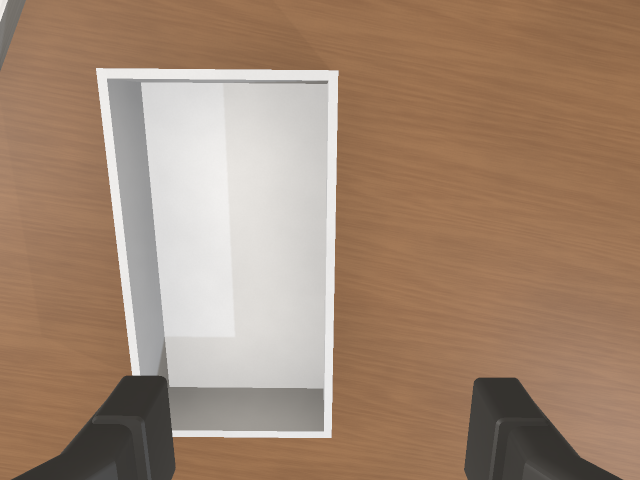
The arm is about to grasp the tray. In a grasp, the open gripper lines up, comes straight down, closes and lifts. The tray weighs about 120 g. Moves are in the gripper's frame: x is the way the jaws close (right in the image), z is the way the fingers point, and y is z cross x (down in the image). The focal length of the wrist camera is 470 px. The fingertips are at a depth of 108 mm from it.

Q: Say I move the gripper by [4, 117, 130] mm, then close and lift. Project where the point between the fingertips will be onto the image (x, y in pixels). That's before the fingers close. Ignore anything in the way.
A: [326, 449]

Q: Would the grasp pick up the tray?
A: No
